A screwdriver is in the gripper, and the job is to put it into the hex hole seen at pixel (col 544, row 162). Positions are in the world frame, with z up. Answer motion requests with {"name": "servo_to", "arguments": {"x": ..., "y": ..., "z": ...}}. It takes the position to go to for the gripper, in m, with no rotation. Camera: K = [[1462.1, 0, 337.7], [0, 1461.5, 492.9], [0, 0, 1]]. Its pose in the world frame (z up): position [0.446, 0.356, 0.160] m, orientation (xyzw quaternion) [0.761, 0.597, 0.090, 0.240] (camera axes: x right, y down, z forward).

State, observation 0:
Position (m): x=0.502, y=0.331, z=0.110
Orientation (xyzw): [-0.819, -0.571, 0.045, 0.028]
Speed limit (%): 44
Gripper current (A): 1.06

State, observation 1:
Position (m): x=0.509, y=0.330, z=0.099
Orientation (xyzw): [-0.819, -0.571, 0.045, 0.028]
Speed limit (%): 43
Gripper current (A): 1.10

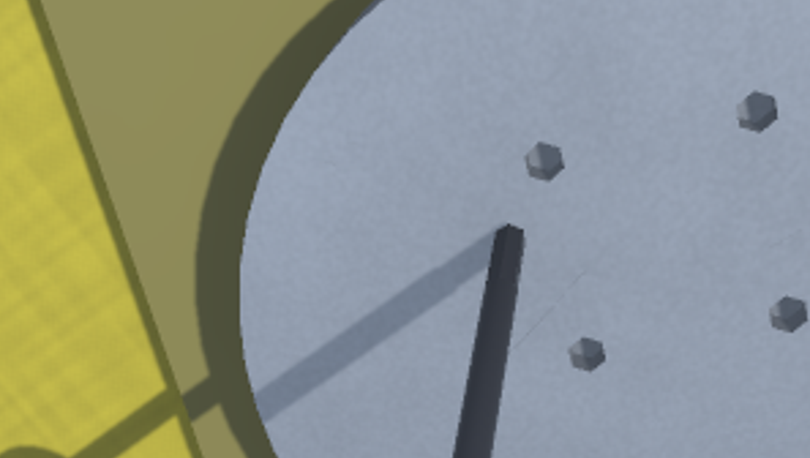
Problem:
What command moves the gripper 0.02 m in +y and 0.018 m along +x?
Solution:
{"name": "servo_to", "arguments": {"x": 0.527, "y": 0.350, "z": 0.099}}
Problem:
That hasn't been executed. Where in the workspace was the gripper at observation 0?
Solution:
x=0.502, y=0.331, z=0.110
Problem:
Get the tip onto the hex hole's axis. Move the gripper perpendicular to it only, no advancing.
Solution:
{"name": "servo_to", "arguments": {"x": 0.503, "y": 0.335, "z": 0.099}}
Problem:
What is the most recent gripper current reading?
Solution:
1.10 A
